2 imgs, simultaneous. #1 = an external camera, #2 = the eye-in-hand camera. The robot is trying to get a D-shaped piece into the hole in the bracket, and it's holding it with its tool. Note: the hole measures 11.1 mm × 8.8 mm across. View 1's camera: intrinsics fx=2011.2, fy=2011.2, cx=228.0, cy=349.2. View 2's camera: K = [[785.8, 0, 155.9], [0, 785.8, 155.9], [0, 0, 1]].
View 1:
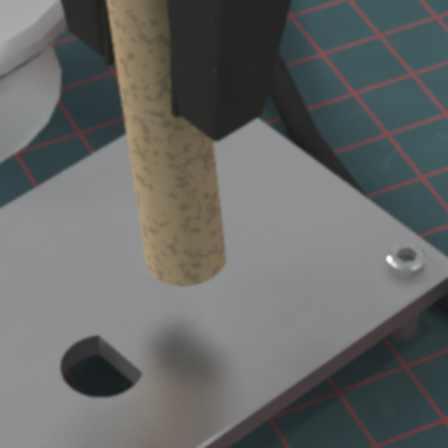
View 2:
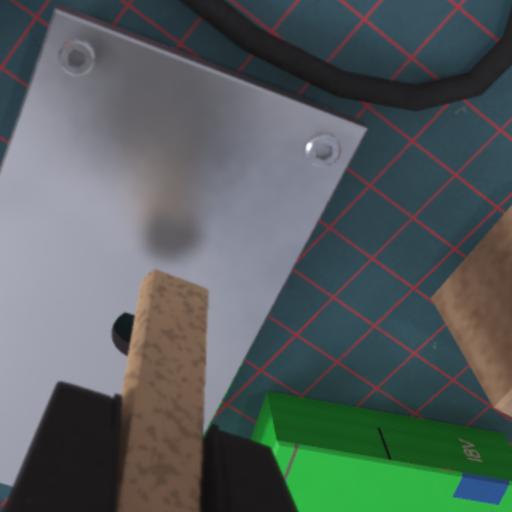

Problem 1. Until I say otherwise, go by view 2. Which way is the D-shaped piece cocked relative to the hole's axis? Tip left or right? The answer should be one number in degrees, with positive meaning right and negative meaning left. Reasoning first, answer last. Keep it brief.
Tip at (174, 291)
30 mm back along its center line: (159, 429)
If it were straight, that would be at (179, 425)
The difference has a component of 19.5 px left
At about 8.07 px/mm, that's 19.5 / 8.07 = 2.4 mm
Its rear end leans asin(2.4 / 30) = 5° that way, so its tip points right
Answer: +5

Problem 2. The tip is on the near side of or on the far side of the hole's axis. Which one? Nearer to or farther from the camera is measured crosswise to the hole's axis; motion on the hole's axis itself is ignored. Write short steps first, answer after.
View 2: tip at (174, 291), hole at (142, 334)
View 1: tip at (187, 260), hole at (102, 365)
Let g be the gap along the axis, d the offset away from view 2's camera, and s the offset to the right in view 2
s ≈ 5.3 mm
In view 2 it looks -6.7 mm out along the axis: 0.59 g + 0.81 d - 0.03 s = -6.7
In view 1 it looks 13.3 mm out along the axis: 0.66 g - 0.64 d - 0.39 s = 13.3
Solving: g = 9.1 mm, d = -14.7 mm
Answer: near side

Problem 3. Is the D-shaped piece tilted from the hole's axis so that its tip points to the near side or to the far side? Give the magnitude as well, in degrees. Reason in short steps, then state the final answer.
If it were straight, the D-shaped piece would be seen about 33° from end-on
It's seen about 34° from end-on
Its rear end leans 34 - 33 = 1° to the far side, so its tip points to the near side
Answer: near side, 1°

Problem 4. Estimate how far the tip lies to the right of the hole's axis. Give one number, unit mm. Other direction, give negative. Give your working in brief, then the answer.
Tip at (174, 291), hole at (142, 334)
Gap along the axis ≈ 9.0 mm
Pushed straight in, it lands at (173, 262)
Its miss has a component of 30.4 px right
Scale that way ≈ 5.78 px/mm
Offset = 30.4 / 5.78 = 5.3 mm
Answer: +5.3
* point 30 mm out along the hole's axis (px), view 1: (92, 203)
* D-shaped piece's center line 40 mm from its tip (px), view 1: (156, 22)
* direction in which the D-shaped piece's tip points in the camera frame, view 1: [0.08, 0.67, 0.74]
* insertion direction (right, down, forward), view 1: [-0.01, 0.66, 0.75]
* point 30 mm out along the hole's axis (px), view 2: (139, 461)
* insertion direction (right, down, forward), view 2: [0.00, -0.39, 0.92]
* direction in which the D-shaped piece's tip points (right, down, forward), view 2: [0.08, -0.41, 0.91]
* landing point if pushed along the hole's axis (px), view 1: (187, 306)
